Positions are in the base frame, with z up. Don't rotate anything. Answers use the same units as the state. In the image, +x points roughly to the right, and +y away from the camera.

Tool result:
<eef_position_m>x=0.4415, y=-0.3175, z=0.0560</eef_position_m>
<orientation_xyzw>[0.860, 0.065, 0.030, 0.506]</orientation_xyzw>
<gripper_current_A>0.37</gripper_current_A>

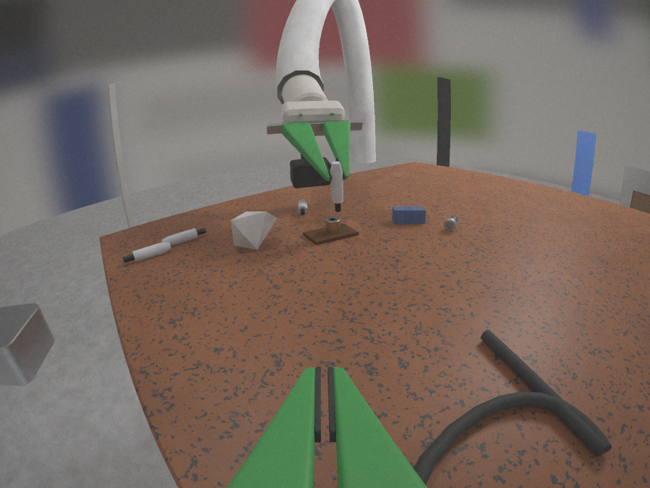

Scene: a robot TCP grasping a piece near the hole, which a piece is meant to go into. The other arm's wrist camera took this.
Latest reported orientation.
[0.860, 0.065, 0.030, 0.506]

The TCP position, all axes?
x=0.4415, y=-0.3175, z=0.0560
